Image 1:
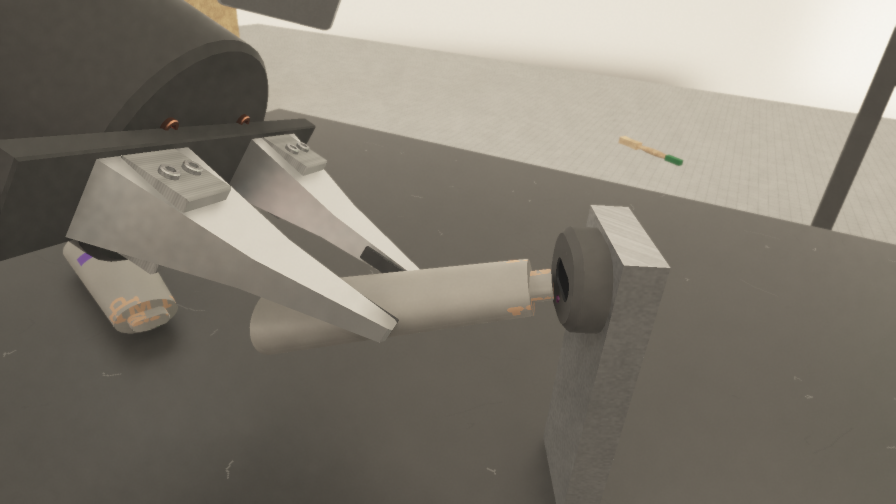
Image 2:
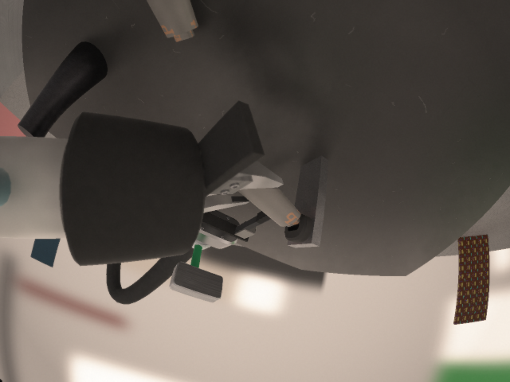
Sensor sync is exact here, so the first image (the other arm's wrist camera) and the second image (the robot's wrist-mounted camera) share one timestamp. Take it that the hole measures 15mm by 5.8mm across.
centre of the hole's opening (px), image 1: [562, 279]
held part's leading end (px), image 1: [552, 283]
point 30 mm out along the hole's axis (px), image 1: [446, 272]
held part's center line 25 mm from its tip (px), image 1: [460, 295]
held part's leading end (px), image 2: [293, 223]
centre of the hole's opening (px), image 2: [293, 227]
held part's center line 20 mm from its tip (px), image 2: [279, 209]
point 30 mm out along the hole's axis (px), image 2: [265, 215]
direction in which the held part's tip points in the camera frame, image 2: [0.68, 0.65, 0.33]
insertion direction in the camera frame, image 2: [0.84, 0.39, 0.37]
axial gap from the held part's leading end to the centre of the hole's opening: 1.7 mm
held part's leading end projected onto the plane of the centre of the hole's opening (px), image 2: [295, 223]
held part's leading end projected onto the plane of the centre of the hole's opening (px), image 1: [559, 284]
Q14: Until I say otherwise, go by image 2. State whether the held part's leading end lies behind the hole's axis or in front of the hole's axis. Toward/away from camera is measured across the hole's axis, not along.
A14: in front
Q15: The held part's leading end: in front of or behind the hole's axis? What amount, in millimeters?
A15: 0.9 mm in front
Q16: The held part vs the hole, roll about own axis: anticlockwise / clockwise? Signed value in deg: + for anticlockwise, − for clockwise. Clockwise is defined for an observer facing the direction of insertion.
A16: 14
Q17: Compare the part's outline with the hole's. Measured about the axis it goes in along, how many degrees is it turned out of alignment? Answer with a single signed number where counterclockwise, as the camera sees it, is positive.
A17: +14 degrees
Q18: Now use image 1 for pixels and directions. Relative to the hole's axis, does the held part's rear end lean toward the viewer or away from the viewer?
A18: away
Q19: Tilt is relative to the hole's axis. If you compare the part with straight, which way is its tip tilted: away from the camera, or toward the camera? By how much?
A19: Toward the camera, 14 degrees
